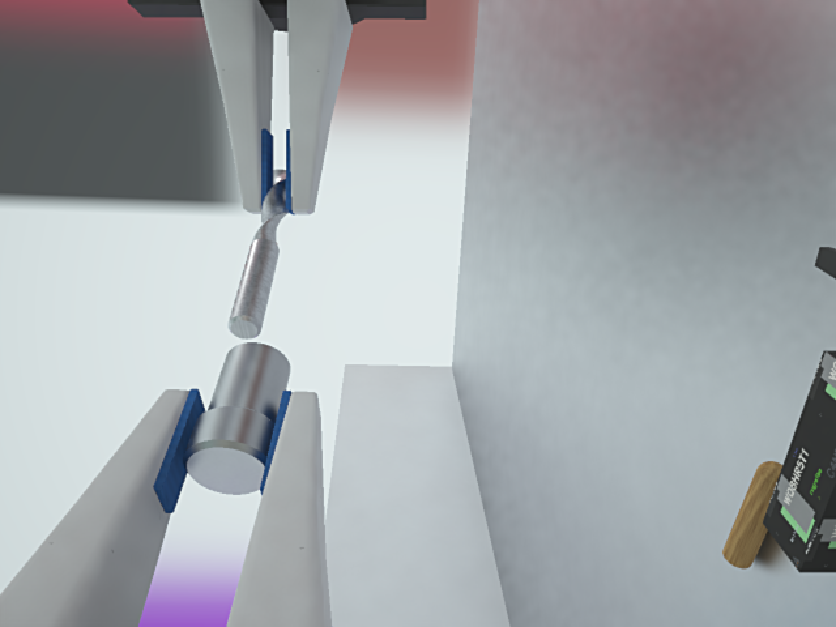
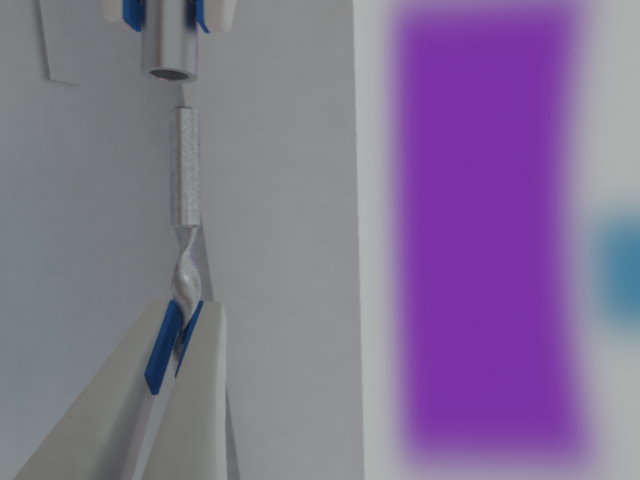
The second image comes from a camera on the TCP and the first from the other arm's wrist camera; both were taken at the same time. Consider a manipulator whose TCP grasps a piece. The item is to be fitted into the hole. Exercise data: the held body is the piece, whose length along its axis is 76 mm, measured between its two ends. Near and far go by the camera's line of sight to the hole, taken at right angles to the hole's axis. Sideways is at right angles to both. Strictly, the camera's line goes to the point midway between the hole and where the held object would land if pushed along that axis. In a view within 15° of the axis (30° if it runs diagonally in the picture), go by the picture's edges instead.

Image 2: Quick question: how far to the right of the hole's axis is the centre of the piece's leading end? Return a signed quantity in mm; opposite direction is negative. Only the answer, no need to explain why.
4.4
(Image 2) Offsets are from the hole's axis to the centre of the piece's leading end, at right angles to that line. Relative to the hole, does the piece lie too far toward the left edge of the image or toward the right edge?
It lies too far toward the right edge.
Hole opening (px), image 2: (169, 75)
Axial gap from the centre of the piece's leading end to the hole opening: 10.2 mm
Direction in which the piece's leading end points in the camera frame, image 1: [0.02, 0.68, -0.73]
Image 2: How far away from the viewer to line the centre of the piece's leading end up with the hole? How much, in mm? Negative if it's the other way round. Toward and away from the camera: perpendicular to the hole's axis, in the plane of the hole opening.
4.0
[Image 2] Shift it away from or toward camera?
Away
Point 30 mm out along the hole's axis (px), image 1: (280, 288)
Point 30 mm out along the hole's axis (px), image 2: (167, 178)
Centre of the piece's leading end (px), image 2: (184, 109)
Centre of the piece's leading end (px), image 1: (243, 329)
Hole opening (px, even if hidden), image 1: (258, 365)
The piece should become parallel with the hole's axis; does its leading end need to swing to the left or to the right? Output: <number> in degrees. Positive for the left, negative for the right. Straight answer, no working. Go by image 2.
-1
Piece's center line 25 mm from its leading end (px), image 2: (185, 196)
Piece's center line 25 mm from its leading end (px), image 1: (260, 268)
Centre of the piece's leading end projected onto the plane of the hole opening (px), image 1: (234, 358)
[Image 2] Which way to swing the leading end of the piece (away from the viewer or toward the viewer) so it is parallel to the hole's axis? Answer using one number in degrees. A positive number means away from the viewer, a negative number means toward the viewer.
-2
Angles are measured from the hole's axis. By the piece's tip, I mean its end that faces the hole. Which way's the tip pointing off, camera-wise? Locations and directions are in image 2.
Away from the camera.
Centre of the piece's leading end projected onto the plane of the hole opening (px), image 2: (185, 73)
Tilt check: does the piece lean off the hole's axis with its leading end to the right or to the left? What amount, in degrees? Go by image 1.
Right, 3 degrees
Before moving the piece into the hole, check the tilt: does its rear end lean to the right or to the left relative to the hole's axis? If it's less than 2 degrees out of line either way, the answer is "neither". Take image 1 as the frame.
Left
